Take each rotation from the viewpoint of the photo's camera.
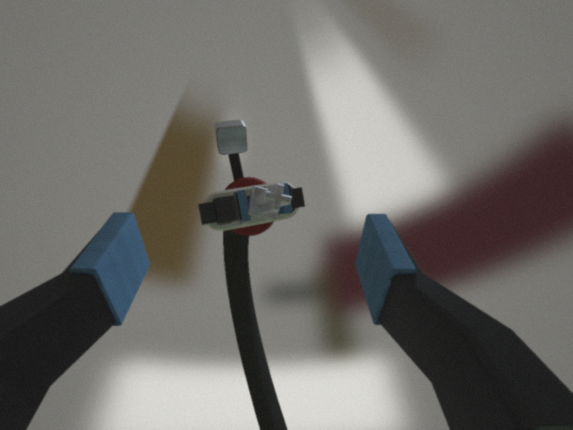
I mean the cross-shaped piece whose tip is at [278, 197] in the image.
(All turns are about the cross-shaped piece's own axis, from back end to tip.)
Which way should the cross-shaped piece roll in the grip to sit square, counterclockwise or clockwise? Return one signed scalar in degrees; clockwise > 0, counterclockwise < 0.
-22.1
